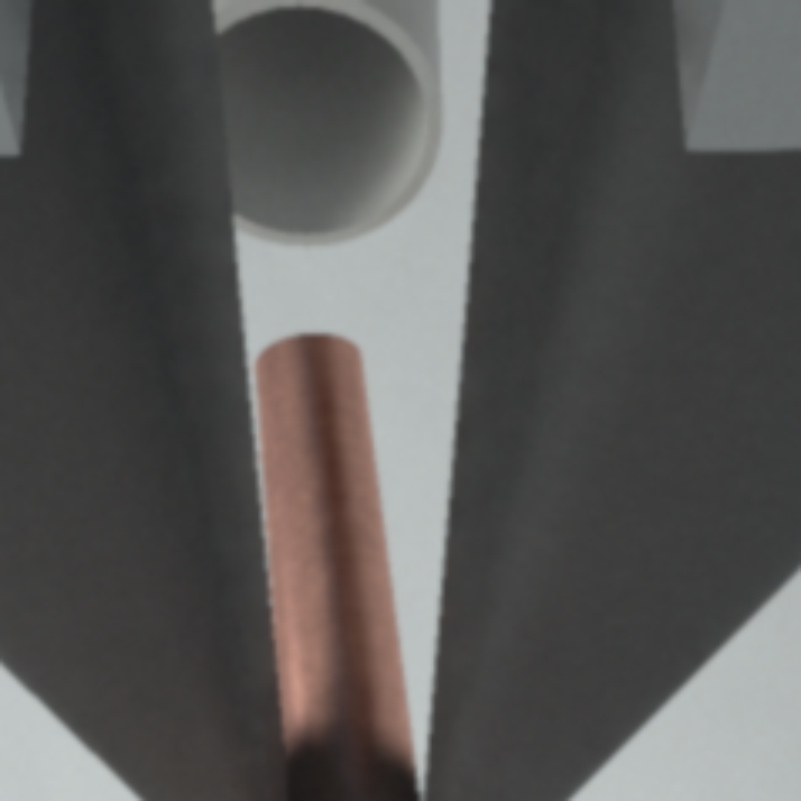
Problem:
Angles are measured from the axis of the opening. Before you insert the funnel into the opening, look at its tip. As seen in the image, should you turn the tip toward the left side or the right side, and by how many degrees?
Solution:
The right side, 6 degrees
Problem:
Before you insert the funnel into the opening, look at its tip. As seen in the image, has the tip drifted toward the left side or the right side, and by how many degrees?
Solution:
The left side, 6 degrees
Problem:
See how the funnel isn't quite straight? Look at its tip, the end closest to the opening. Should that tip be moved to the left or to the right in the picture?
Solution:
Right
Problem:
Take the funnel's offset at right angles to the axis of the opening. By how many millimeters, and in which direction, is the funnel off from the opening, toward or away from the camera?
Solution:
15.1 mm away from the camera
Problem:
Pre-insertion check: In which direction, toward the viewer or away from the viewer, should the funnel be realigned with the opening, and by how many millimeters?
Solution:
Toward the viewer, 15.1 mm
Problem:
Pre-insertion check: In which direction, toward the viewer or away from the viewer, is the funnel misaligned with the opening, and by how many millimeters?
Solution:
Away from the viewer, 15.1 mm
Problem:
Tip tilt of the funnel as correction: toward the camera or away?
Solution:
As correction, the tip should be tilted 12° away from the camera.
